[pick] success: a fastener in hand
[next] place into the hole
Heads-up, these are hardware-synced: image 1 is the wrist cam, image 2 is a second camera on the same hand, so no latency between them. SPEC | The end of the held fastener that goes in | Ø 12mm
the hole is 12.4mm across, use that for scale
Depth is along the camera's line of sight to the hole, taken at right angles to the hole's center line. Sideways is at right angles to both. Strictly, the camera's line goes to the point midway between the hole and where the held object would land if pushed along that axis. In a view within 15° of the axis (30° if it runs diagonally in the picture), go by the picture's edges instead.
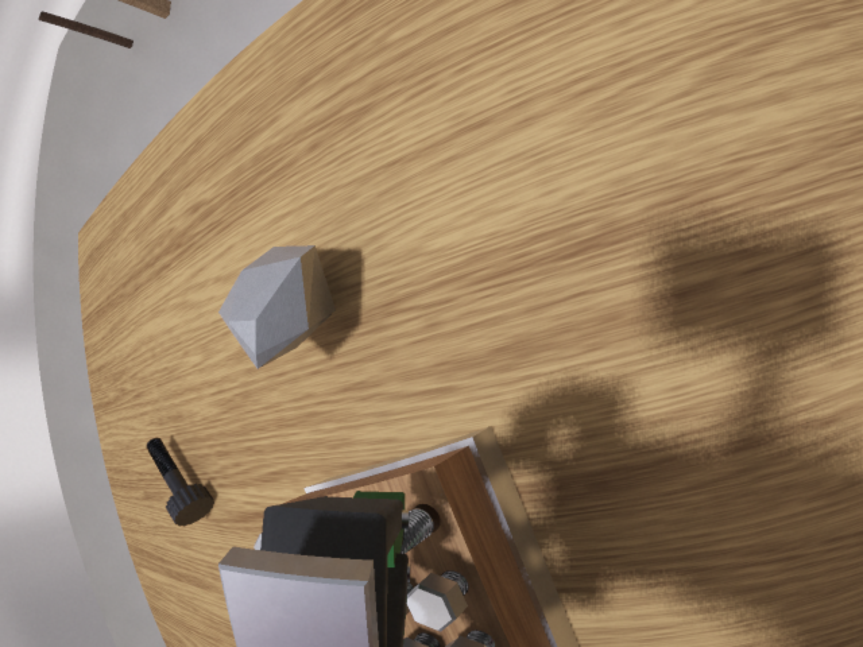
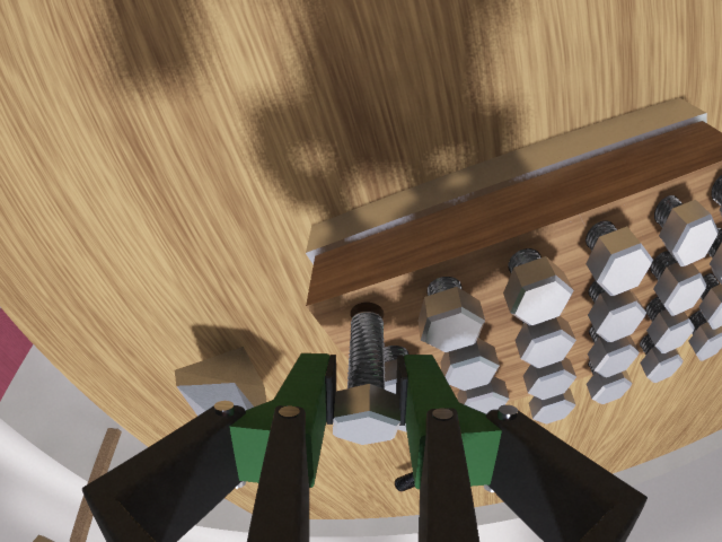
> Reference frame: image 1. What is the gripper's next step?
It's lined up and straight, so push it straight in.
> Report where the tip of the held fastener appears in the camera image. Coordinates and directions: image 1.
[420, 522]
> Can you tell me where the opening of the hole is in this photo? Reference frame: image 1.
[426, 518]
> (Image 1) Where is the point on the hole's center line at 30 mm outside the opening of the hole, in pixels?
[380, 551]
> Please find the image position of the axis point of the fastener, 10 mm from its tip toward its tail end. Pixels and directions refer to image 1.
[406, 532]
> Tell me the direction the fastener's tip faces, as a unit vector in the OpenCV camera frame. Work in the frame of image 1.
[0.49, 0.00, 0.87]
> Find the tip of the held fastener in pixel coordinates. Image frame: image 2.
[367, 321]
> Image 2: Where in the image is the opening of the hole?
[367, 314]
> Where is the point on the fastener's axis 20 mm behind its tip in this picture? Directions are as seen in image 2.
[366, 367]
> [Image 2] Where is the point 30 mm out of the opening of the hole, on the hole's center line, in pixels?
[366, 382]
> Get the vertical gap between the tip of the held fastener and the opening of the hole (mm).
4
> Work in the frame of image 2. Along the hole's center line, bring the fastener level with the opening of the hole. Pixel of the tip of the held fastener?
[367, 314]
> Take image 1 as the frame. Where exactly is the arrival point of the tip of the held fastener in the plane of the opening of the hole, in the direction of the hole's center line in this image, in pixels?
[425, 518]
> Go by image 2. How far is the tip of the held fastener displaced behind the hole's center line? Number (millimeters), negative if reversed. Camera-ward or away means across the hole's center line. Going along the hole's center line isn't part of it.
0
